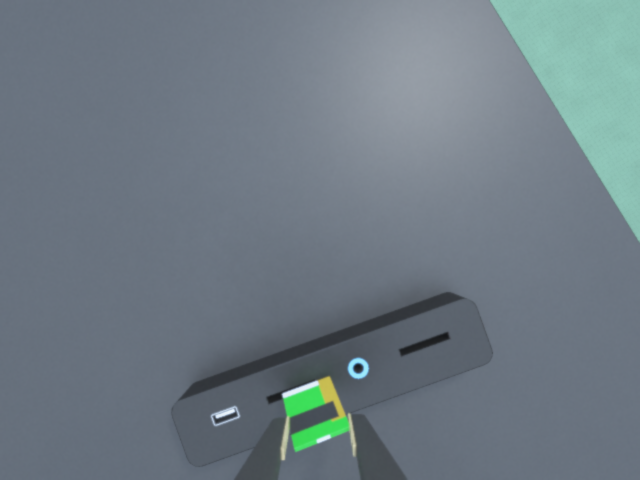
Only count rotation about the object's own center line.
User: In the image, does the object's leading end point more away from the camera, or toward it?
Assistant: away
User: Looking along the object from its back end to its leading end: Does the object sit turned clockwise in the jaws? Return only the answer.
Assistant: no
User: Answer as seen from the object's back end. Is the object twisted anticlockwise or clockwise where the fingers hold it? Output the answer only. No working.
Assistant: anticlockwise
